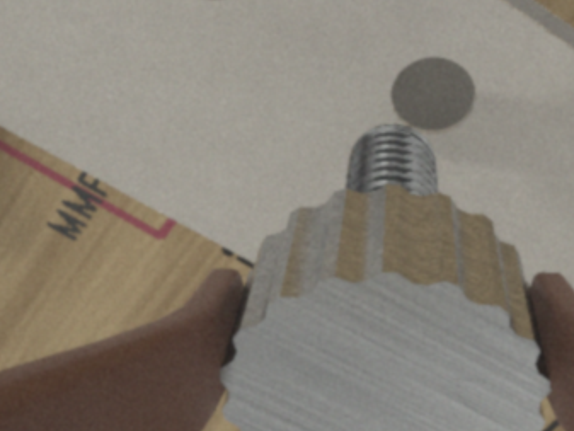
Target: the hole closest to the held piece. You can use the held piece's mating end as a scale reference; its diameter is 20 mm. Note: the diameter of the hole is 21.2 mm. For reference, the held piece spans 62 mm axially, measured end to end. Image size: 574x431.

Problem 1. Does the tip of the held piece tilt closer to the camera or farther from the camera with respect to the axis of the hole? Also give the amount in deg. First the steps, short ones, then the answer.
Tip at (392, 159)
50 mm back along its center line: (386, 334)
If it were straight, that would be at (392, 318)
The difference has a component of 15.3 px farther from the camera
At about 4.95 px/mm, that's 15.3 / 4.95 = 3.1 mm
Its rear end leans asin(3.1 / 50) = 4° that way, so its tip points closer to the camera
=> 4° closer
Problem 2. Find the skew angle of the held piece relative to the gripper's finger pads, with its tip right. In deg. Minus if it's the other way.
1
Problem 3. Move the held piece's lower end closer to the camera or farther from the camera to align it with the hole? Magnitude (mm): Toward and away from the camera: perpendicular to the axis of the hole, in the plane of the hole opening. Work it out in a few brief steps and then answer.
Tip at (392, 159), hole at (433, 96)
Gap along the axis ≈ 18.2 mm
Pushed straight in, it lands at (393, 122)
Its miss has a component of 23.4 px farther from the camera
Scale that way ≈ 3.61 px/mm
Offset = 23.4 / 3.61 = 6.5 mm
=> 6.5 mm closer
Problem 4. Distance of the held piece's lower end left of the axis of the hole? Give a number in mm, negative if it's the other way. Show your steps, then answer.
Tip at (392, 159), hole at (433, 96)
Gap along the axis ≈ 18.2 mm
Pushed straight in, it lands at (393, 122)
Its miss has a component of 41.7 px left
Scale that way ≈ 4.01 px/mm
Offset = 41.7 / 4.01 = 10.4 mm
=> 10.4
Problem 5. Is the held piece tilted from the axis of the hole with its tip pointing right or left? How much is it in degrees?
1° right
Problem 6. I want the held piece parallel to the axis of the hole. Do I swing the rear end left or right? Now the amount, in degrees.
1° right
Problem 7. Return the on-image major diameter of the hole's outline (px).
85
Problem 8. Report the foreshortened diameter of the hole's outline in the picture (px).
77
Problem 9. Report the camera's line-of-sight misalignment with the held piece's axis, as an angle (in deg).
34
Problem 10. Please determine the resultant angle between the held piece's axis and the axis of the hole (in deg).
4
